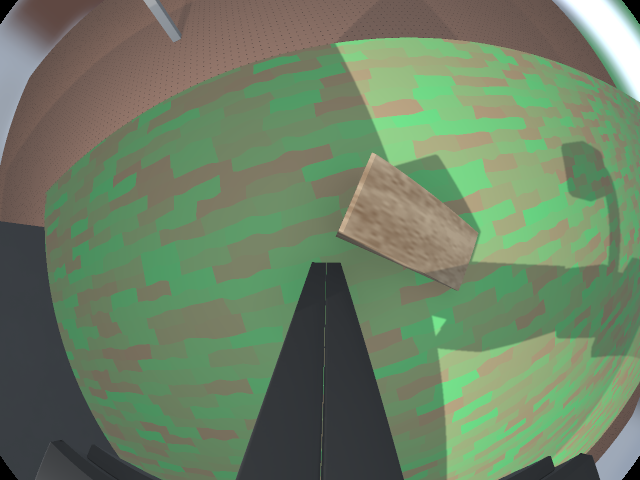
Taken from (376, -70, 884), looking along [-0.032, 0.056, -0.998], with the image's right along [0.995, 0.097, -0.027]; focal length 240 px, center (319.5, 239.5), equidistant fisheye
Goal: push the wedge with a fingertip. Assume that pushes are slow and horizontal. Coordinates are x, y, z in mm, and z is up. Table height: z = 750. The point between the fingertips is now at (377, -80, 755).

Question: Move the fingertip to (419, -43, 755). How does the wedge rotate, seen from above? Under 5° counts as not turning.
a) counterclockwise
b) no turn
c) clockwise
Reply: c

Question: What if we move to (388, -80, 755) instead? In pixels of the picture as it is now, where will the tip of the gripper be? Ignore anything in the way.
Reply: (346, 274)

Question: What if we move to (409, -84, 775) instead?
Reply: (394, 290)
